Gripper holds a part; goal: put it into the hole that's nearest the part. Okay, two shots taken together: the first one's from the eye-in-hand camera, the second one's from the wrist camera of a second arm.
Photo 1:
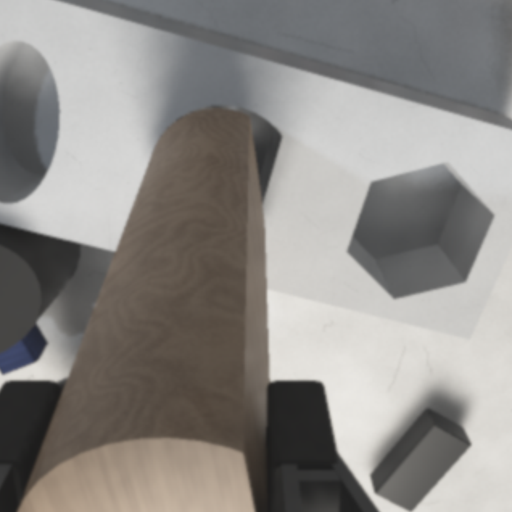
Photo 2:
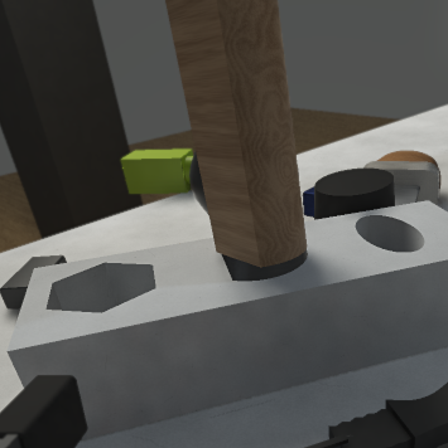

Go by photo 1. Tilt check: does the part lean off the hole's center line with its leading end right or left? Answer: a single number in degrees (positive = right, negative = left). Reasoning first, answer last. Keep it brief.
Leading end at (218, 177)
50 mm back along its center line: (209, 256)
If it were straight, that would be at (211, 233)
The difference has a component of 3.0 px left
At about 4.44 px/mm, that's 3.0 / 4.44 = 0.7 mm
Its back end leans asin(0.7 / 50) = 1° that way, so its leading end points right
=> 1

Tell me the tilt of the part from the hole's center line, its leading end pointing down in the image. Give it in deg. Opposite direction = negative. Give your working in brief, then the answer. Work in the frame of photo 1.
Leading end at (218, 177)
50 mm back along its center line: (209, 256)
If it were straight, that would be at (211, 233)
The difference has a component of 23.0 px down in the image
At about 4.19 px/mm, that's 23.0 / 4.19 = 5.5 mm
Its back end leans asin(5.5 / 50) = 6° that way, so its leading end points up in the image
=> -6

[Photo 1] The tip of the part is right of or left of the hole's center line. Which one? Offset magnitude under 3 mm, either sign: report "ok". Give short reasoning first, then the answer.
Leading end at (218, 177), hole at (222, 181)
Gap along the axis ≈ 3.1 mm
Pushed straight in, it lands at (218, 174)
Its miss has a component of 3.5 px left
Scale that way ≈ 3.42 px/mm
Offset = 3.5 / 3.42 = 1.0 mm
=> ok

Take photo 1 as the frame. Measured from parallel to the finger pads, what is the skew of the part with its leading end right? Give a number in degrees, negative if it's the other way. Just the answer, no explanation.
1

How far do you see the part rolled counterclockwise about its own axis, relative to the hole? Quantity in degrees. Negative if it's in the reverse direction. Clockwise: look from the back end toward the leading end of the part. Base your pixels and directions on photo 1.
23

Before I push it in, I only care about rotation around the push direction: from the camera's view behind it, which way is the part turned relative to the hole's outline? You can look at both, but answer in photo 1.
Counterclockwise

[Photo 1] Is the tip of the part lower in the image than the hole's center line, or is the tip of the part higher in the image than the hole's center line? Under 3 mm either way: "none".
none

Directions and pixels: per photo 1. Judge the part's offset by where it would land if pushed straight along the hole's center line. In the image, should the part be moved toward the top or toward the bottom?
Bottom
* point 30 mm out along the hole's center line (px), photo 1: (219, 212)
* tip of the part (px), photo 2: (259, 251)
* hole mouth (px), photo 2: (256, 256)
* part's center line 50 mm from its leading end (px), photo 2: (239, 125)
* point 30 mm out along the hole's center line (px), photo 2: (247, 187)
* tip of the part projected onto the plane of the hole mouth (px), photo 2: (260, 257)
